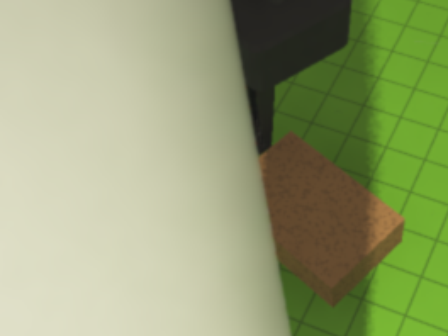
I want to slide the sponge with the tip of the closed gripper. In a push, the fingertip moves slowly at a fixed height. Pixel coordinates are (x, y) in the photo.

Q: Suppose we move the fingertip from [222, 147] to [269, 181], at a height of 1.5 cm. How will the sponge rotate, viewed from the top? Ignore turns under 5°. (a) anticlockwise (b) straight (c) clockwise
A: b
